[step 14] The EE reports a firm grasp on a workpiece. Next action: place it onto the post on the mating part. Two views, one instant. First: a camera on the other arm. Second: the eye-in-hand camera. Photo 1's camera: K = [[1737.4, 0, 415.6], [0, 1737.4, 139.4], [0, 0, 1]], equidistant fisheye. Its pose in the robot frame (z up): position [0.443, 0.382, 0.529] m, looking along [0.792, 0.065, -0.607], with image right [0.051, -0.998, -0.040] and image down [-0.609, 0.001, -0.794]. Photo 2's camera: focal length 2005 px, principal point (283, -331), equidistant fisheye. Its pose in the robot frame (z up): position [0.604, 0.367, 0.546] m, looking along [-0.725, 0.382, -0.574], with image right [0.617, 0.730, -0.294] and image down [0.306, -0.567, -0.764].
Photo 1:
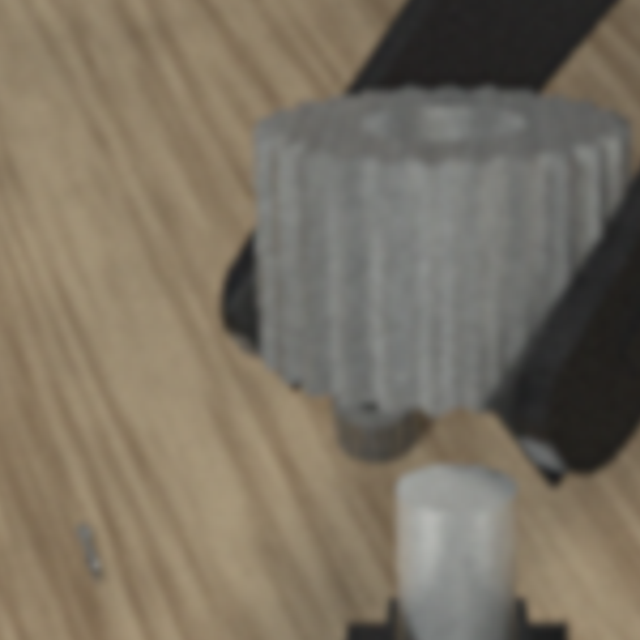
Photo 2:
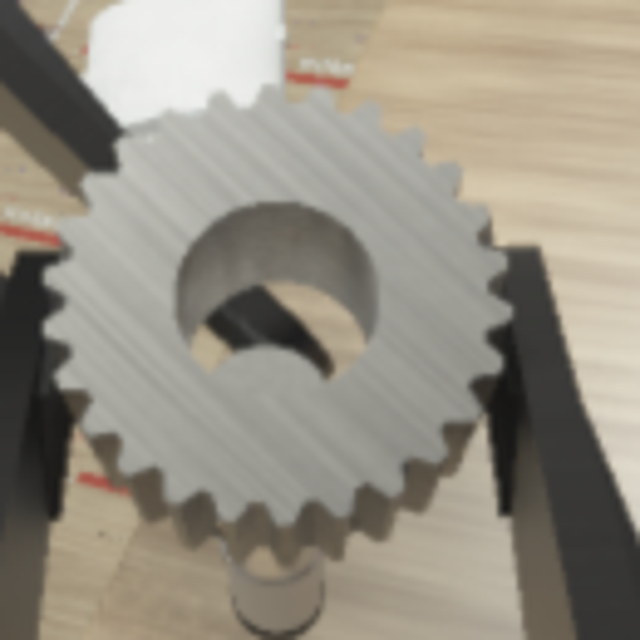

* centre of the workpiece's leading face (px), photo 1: (444, 348)
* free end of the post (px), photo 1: (456, 487)
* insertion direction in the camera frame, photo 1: [0.01, 0.98, 0.22]
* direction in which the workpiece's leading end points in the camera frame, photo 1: [0.01, 0.98, 0.21]
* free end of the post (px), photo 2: (265, 408)
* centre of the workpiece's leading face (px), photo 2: (279, 368)
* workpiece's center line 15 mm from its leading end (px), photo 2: (277, 303)
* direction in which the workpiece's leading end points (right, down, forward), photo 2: [0.01, 0.56, 0.83]
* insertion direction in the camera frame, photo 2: [0.01, 0.56, 0.83]
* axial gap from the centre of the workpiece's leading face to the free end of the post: 11 mm
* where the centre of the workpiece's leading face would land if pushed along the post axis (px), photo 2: (280, 406)
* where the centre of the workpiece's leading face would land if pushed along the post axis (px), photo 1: (445, 484)

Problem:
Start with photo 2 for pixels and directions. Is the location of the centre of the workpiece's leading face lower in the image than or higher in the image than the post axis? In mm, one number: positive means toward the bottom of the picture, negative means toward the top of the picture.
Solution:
0
